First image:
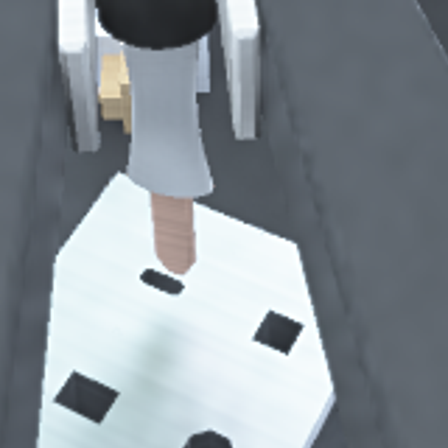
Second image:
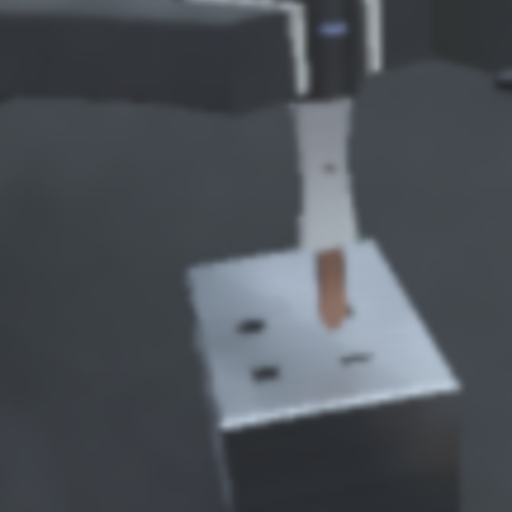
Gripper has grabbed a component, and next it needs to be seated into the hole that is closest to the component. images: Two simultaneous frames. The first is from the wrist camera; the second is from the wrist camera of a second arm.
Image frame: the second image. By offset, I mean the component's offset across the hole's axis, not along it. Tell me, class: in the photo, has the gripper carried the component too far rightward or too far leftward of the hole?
It has carried it too far leftward.
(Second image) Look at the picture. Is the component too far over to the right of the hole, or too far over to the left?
left
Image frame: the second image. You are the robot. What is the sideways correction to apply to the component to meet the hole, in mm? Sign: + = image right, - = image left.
+3 mm
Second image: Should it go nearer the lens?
Yes
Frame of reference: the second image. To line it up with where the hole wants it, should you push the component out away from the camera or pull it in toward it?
Pull in
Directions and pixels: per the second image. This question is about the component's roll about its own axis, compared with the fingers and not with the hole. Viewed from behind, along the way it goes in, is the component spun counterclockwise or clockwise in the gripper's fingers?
clockwise
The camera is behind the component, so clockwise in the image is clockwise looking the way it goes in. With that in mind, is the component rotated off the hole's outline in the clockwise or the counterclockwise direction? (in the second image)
It's rotated off in the counterclockwise direction.
